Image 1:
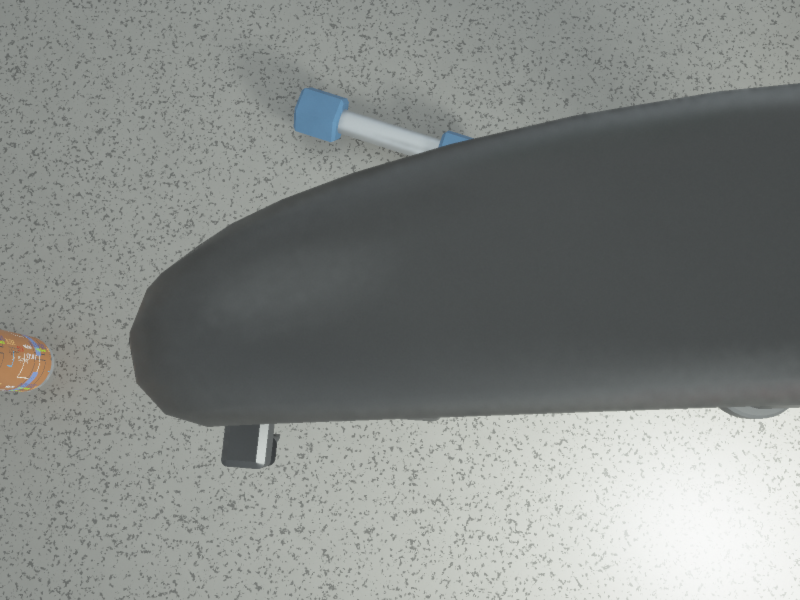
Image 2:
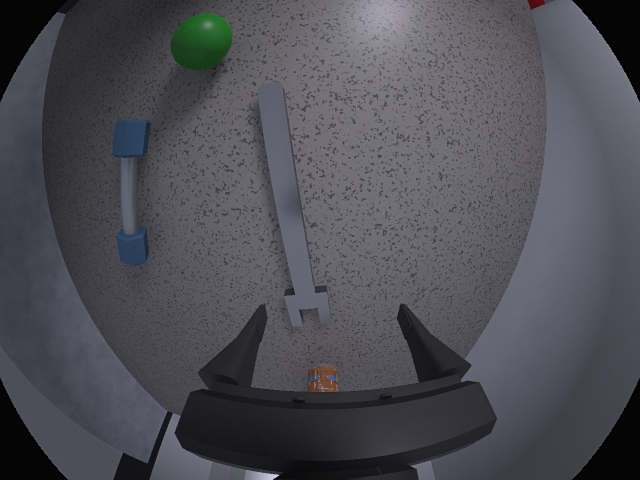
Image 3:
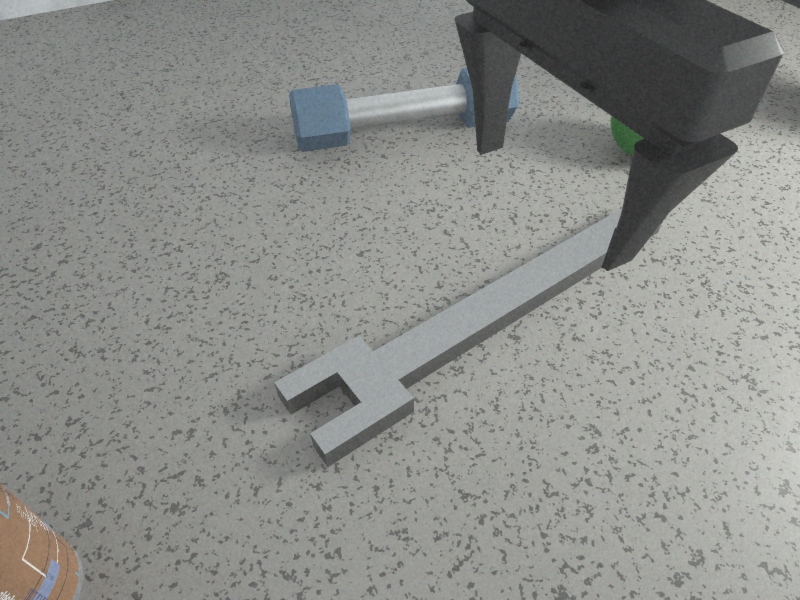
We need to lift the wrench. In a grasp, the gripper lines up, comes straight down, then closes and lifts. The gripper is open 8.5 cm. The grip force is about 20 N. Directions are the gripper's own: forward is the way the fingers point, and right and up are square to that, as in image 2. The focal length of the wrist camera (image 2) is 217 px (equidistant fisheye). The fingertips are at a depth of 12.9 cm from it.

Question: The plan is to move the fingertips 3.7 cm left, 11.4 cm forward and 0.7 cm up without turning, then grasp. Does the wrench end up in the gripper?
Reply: Yes.

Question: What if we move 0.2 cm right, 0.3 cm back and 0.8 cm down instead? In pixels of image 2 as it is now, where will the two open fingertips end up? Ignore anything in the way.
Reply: (269, 323) and (399, 322)

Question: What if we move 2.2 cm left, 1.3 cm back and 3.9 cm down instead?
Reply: (241, 358) and (360, 363)
